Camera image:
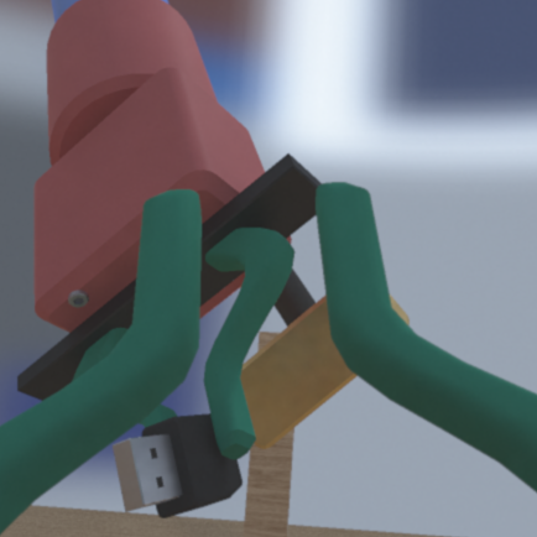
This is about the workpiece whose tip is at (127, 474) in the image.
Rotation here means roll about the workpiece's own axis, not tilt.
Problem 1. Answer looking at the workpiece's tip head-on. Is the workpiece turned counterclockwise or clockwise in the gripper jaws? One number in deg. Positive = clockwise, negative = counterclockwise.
14

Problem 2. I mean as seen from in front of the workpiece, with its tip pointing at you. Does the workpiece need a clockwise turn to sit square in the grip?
no

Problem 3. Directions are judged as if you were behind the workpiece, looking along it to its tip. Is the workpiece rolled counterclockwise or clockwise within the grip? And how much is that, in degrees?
counterclockwise, 14°
